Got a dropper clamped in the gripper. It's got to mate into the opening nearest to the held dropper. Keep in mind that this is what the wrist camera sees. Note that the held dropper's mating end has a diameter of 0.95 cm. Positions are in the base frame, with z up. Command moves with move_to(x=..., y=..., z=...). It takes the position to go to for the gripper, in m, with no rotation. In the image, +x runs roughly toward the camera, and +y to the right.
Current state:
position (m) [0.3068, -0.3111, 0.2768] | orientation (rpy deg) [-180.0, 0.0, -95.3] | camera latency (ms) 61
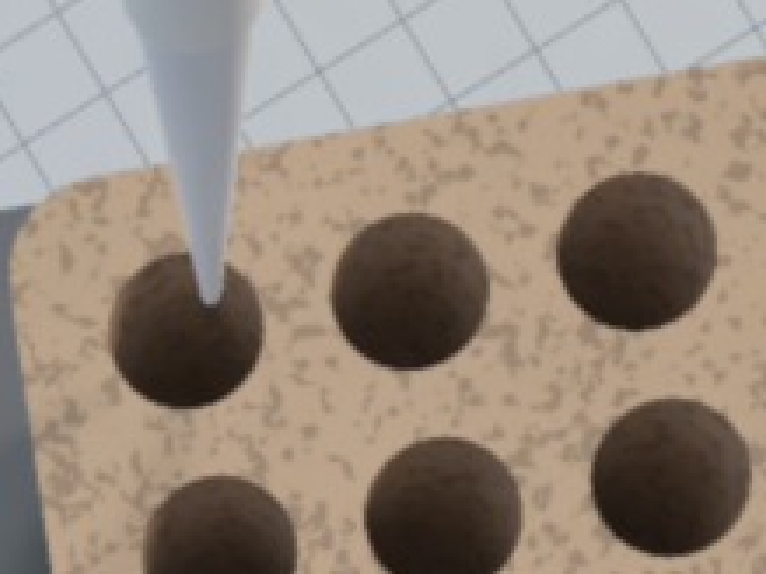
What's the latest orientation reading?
[-180.0, 0.0, -95.3]
